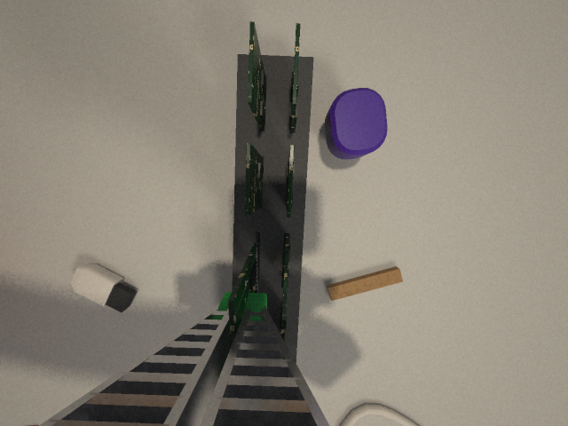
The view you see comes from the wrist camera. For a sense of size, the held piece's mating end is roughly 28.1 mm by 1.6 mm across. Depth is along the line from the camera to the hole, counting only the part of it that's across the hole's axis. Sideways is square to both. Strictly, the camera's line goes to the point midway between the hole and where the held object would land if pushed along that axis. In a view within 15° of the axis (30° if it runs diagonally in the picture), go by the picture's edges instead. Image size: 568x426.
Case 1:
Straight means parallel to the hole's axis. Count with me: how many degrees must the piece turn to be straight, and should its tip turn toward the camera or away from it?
6 degrees, away from the camera.

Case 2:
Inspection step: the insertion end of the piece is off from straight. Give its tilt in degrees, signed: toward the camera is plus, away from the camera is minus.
6°

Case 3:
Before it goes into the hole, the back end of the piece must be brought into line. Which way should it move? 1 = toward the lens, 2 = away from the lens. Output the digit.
1

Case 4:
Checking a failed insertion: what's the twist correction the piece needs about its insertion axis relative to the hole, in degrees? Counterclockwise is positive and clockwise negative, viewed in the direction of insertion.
-2°

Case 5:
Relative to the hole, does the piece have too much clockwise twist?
No.

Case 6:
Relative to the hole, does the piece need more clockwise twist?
Yes.

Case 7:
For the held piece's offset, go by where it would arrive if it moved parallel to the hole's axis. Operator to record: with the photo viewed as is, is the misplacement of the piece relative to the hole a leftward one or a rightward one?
Rightward

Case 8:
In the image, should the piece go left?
Yes

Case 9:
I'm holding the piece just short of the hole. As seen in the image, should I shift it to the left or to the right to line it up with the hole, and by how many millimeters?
To the left, 2.3 mm
